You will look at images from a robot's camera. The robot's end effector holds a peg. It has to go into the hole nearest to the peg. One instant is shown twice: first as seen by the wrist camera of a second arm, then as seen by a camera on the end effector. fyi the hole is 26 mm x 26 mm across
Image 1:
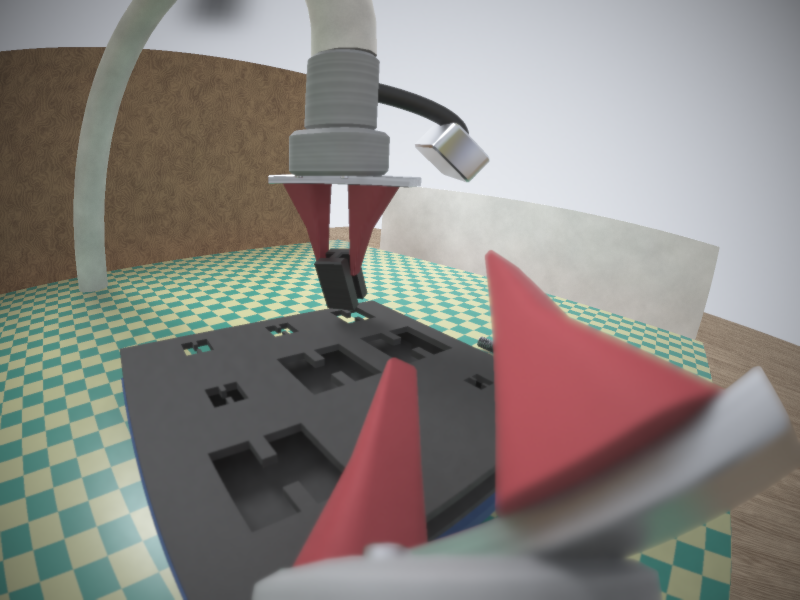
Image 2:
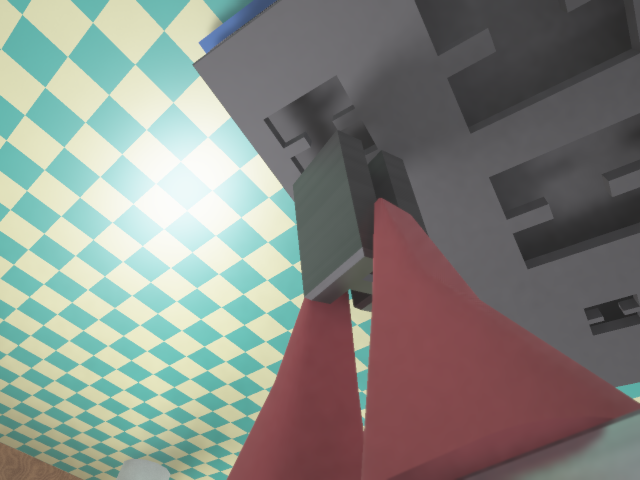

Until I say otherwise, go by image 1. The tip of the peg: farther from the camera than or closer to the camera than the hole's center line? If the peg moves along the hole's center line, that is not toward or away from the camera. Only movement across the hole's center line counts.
Closer

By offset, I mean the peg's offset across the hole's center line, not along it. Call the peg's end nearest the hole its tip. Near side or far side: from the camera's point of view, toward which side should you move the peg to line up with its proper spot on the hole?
Far side

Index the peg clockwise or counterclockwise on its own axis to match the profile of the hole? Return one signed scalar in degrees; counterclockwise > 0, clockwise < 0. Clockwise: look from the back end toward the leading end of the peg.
-26

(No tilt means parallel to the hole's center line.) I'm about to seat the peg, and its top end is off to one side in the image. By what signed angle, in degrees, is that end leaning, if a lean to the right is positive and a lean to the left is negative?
-16°

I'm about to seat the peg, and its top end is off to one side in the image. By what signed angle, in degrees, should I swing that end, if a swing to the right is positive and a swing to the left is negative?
16°

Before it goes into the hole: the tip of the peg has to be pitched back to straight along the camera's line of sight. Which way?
Toward the lens

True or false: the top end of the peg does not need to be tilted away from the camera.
False

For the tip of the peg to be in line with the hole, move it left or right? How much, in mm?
Right, 4 mm

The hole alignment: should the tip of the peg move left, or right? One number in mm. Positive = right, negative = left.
4

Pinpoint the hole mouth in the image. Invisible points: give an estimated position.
(352, 314)

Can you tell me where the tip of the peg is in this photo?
(348, 301)

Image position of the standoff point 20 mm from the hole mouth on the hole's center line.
(354, 290)

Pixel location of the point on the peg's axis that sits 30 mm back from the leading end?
(338, 266)

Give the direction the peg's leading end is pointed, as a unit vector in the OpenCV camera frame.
[0.15, 0.82, 0.54]

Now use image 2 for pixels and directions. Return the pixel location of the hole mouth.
(321, 134)

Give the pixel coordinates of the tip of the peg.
(346, 169)

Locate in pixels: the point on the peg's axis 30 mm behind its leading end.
(364, 255)

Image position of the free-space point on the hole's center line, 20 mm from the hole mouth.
(315, 164)

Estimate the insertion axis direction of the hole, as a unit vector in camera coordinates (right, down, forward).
[0.09, -0.60, 0.80]

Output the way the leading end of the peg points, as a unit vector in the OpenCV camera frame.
[-0.10, -0.80, 0.59]

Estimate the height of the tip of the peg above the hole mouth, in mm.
13 mm

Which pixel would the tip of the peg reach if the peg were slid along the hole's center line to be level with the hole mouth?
(347, 149)

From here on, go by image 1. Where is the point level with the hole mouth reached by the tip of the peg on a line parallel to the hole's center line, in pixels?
(347, 318)
